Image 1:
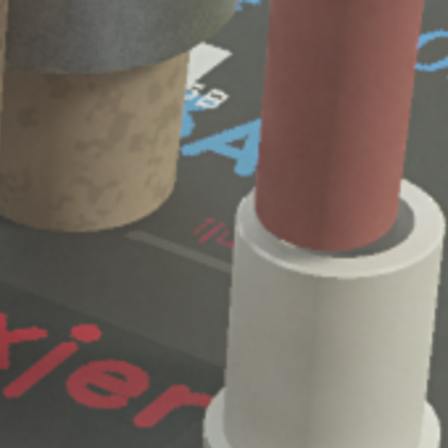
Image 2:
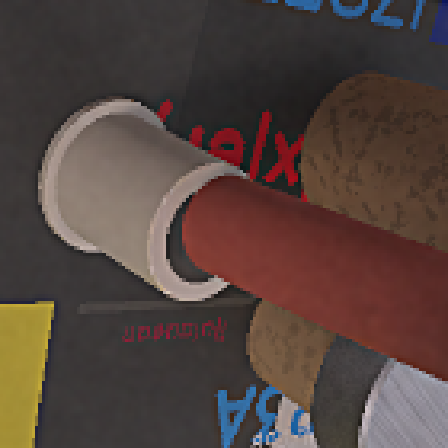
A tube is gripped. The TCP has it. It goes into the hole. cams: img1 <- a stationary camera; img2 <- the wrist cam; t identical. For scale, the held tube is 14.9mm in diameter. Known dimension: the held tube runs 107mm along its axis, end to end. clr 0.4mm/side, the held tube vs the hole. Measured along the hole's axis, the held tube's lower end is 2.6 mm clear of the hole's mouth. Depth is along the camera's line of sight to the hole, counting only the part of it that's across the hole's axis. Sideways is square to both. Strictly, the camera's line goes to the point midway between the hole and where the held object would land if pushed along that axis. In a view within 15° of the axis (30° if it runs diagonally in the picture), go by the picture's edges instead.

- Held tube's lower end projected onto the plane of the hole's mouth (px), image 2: [213, 218]
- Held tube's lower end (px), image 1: [325, 205]
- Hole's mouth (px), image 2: [207, 234]
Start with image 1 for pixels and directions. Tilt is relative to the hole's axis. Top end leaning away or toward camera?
toward
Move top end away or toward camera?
away
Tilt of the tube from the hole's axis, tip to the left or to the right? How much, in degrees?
Left, 1°
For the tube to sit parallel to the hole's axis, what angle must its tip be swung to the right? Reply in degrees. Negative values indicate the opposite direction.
1
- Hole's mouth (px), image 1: [340, 217]
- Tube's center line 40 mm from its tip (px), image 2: [406, 300]
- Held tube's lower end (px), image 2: [223, 224]
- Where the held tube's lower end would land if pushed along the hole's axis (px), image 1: [323, 227]
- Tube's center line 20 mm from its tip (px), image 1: [341, 49]
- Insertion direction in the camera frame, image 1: [0.07, 0.76, 0.65]
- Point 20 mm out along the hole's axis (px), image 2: [293, 283]
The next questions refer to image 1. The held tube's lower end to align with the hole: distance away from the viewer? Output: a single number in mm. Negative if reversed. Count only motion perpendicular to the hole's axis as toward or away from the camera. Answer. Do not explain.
2
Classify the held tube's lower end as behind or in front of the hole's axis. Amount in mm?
In front, 2 mm
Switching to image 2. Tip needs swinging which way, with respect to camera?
Toward the camera.
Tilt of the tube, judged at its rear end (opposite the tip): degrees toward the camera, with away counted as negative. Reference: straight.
6°
